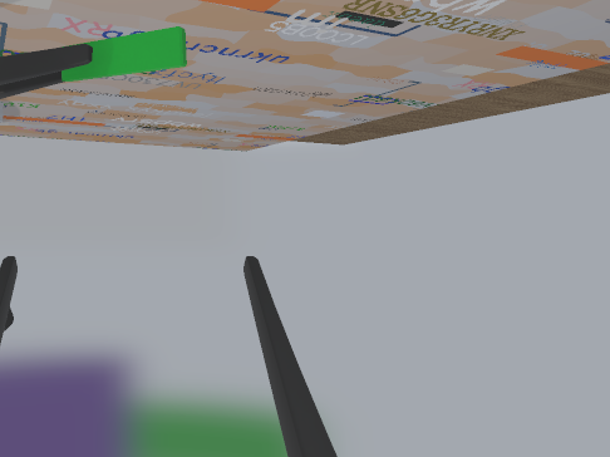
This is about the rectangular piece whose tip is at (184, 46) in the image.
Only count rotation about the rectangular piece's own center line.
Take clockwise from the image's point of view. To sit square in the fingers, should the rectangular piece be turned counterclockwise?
no
